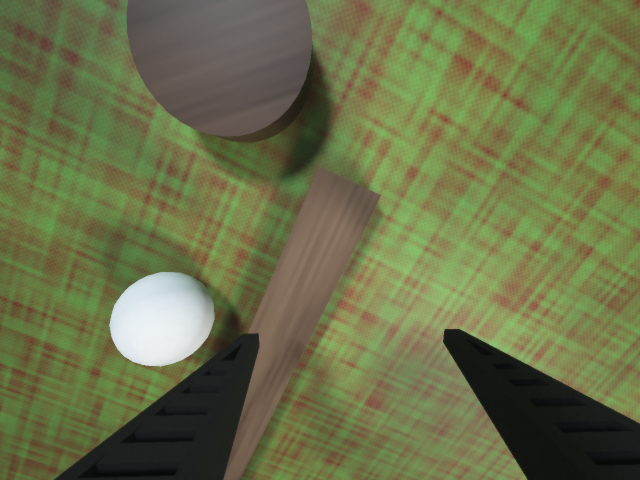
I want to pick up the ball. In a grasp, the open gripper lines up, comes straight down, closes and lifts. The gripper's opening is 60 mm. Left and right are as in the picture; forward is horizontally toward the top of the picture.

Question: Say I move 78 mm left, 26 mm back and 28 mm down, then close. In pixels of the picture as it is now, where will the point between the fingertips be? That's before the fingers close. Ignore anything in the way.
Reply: [166, 351]

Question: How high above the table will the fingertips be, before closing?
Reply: 21 mm

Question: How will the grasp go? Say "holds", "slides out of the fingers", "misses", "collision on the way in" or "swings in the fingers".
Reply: slides out of the fingers

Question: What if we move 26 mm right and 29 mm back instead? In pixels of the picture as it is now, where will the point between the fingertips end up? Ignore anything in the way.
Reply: [421, 407]

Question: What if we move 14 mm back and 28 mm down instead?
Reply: [342, 325]

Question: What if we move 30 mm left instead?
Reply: [259, 338]

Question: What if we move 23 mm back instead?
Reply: [349, 395]

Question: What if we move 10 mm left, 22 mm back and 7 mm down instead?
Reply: [319, 379]

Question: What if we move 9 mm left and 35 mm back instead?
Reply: [323, 423]
